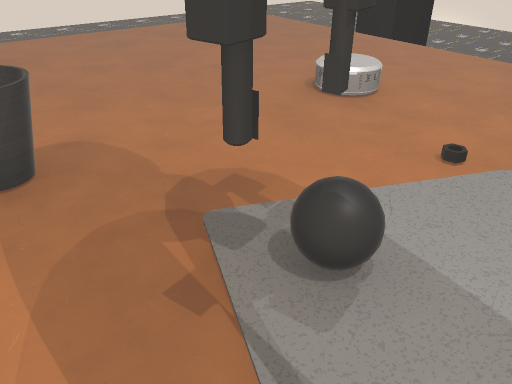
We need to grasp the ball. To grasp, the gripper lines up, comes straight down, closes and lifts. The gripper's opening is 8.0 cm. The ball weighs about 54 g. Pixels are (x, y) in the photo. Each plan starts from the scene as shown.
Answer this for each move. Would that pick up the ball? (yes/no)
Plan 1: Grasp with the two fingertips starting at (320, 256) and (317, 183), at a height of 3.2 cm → yes
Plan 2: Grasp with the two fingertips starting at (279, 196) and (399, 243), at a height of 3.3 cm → yes
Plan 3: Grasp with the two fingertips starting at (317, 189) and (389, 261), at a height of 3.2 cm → yes
